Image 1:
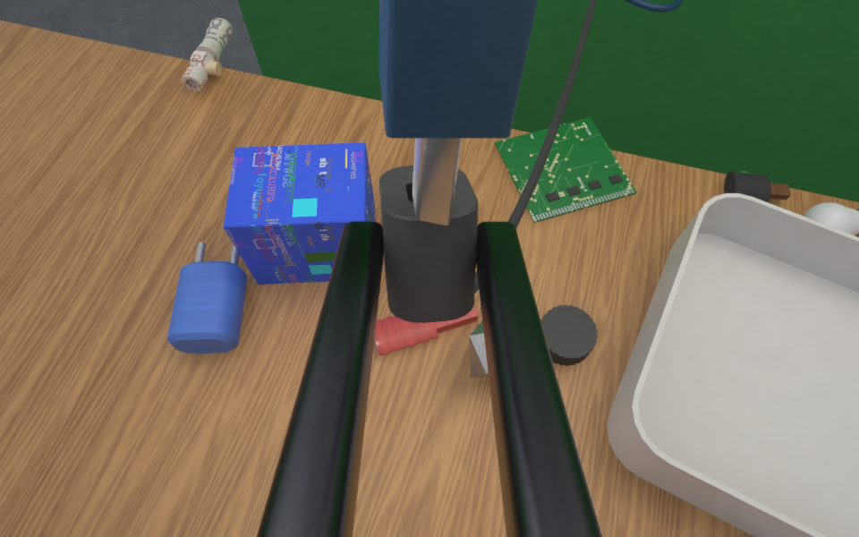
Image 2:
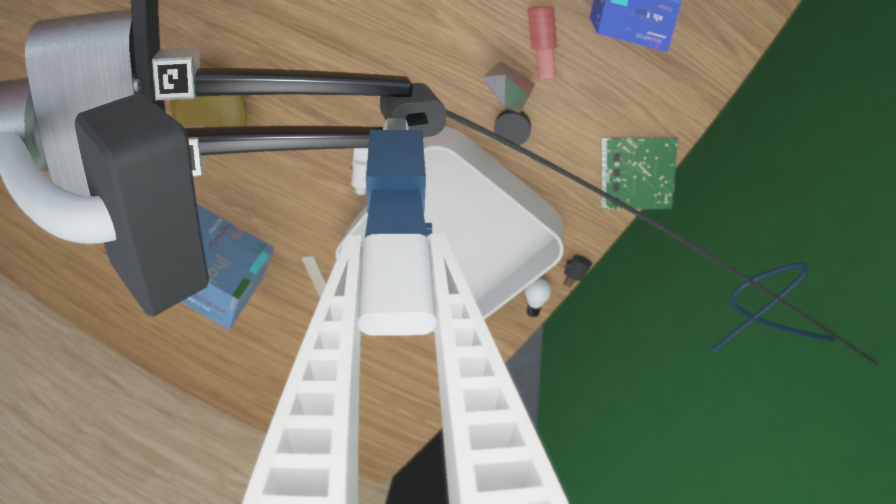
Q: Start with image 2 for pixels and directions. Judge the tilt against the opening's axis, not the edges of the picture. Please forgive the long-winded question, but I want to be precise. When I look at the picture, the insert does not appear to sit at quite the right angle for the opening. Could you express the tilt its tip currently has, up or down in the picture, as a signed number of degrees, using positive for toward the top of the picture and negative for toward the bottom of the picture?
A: +2°
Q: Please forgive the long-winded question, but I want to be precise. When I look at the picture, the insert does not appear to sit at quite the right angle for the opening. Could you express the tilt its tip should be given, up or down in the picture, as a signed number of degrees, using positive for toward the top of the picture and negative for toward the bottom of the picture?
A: -2°
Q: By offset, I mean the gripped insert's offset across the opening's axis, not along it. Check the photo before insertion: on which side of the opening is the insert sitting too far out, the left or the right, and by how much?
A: The left, 8.8 mm
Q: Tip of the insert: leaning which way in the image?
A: Right
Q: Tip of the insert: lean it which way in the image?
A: Left
